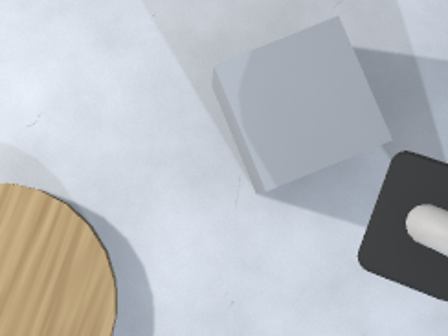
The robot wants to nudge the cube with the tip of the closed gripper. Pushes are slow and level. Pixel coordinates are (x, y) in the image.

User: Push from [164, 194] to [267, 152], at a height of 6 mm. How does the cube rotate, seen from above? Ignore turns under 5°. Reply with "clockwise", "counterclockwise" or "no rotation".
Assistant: counterclockwise
